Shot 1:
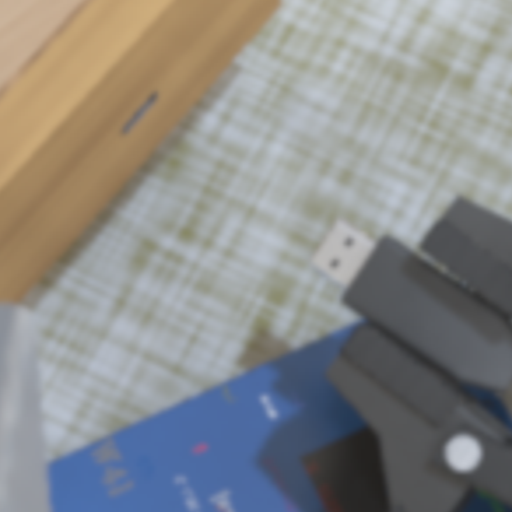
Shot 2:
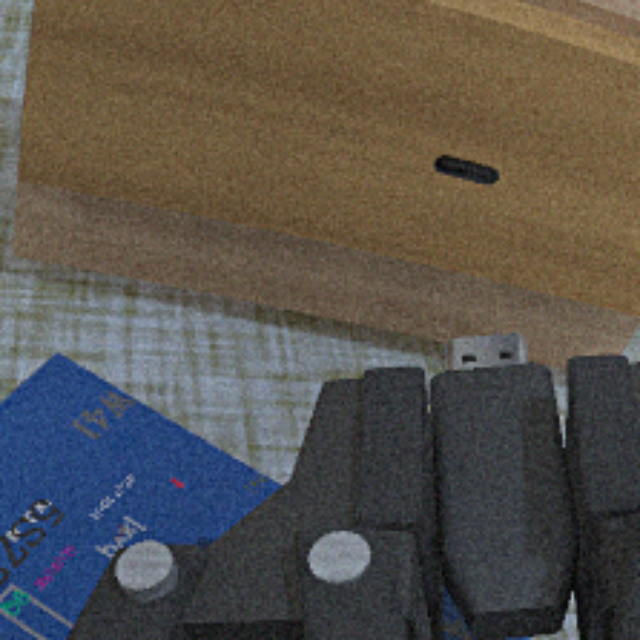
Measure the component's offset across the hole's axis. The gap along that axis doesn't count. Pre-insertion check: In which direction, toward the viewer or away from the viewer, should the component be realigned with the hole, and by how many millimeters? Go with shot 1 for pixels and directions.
Away from the viewer, 0.8 mm
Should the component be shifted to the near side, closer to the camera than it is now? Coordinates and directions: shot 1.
No
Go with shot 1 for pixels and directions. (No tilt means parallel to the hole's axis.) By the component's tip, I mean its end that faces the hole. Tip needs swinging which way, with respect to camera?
Away from the camera.
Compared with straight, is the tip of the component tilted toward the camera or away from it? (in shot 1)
The tip is tilted 1.7° toward the camera.
